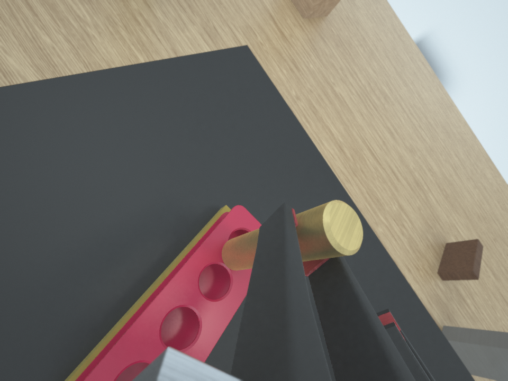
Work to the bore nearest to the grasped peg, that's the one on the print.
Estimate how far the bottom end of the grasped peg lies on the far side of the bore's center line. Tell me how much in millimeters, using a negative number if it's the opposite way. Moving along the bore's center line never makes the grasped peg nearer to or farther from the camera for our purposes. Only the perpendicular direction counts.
-10.2

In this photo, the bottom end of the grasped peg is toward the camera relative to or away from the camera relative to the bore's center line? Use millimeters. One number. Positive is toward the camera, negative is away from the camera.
10.2

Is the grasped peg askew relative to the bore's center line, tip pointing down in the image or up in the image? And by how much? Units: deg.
0°

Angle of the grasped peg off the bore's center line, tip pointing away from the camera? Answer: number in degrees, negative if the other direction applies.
0

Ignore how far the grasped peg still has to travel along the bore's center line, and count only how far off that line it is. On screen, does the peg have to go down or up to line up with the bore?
Up
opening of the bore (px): (243, 244)
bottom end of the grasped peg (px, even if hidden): (235, 254)
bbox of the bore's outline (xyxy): [229, 229, 256, 259]
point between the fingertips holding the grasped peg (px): (297, 234)
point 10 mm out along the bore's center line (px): (248, 242)
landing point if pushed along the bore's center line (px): (235, 254)
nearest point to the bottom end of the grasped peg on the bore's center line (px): (243, 244)
